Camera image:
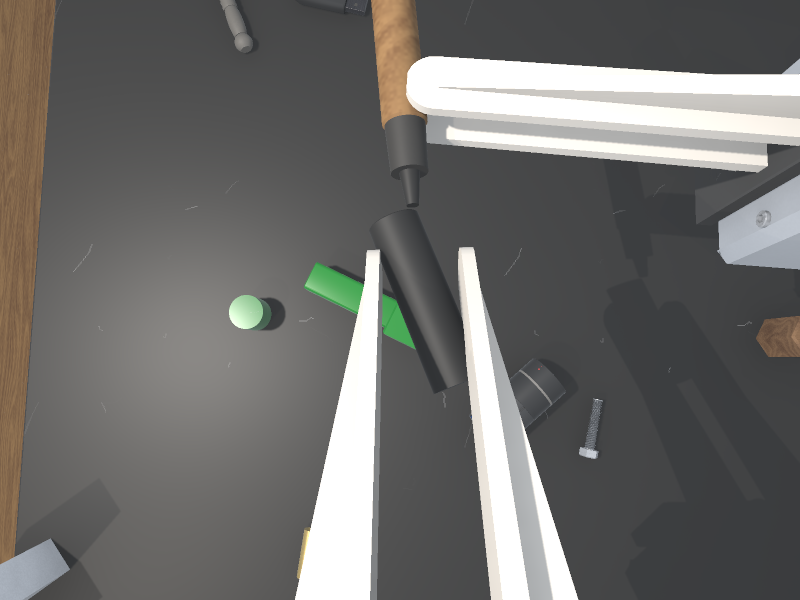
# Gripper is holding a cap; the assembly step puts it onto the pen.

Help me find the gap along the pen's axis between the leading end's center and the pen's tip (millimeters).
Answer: 2.0
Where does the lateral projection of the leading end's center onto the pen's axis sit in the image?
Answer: (413, 212)
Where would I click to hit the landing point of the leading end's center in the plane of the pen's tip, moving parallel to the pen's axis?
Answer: (392, 214)
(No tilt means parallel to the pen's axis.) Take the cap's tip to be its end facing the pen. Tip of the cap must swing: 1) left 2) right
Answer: 2
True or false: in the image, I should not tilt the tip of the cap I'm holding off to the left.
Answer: True
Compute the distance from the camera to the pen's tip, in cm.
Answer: 14.7 cm
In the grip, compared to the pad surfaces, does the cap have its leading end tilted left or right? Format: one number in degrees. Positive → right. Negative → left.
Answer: -20
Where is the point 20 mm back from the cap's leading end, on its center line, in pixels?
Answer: (421, 290)
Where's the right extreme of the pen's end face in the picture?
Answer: (419, 204)
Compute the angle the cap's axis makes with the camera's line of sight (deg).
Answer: 72
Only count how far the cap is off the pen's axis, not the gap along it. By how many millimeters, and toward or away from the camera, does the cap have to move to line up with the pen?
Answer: 5.3 mm toward the camera.
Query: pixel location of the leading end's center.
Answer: (393, 221)
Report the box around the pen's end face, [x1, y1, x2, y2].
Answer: [406, 203, 419, 207]
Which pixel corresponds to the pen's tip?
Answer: (412, 205)
